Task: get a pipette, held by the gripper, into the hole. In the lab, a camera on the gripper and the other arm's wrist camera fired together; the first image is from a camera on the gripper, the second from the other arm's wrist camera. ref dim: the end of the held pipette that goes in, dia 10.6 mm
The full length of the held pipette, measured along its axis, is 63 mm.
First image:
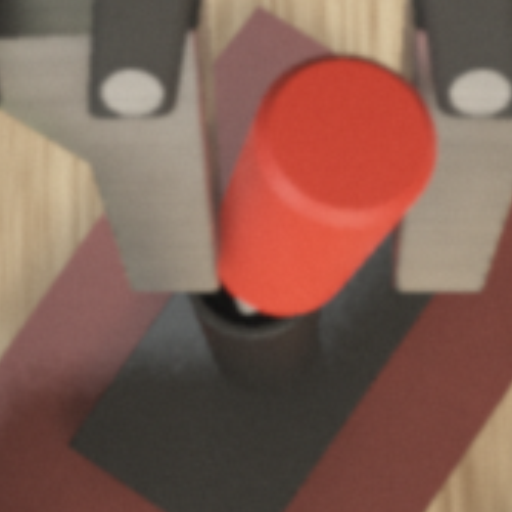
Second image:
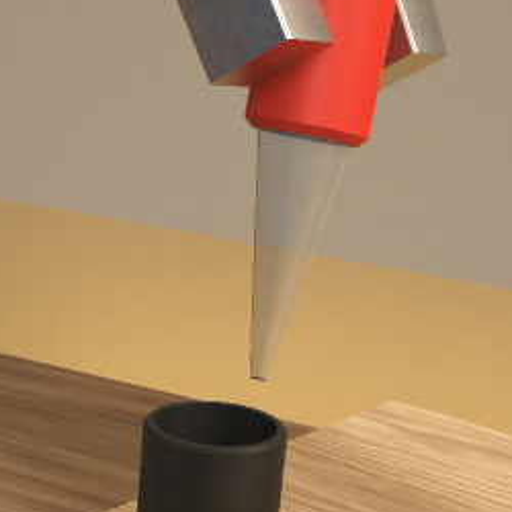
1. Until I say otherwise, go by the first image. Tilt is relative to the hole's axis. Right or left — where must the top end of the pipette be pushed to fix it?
It must be pushed to the left.
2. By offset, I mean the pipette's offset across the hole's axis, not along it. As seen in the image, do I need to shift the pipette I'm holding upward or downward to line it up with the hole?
upward
